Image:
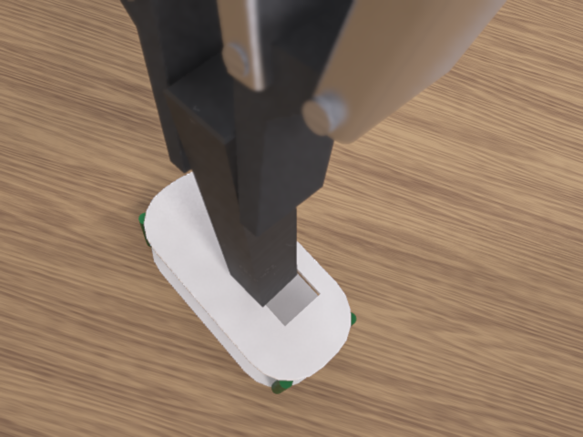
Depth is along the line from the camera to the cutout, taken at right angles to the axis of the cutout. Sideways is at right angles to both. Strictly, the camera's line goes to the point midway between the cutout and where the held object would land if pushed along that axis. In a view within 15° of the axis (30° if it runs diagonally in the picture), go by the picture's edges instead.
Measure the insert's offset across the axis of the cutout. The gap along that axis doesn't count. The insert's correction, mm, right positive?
10.0 mm
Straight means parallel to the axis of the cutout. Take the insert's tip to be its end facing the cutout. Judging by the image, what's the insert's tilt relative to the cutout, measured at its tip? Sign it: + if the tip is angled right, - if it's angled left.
10°
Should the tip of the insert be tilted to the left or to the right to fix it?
The tip should be tilted to the left.
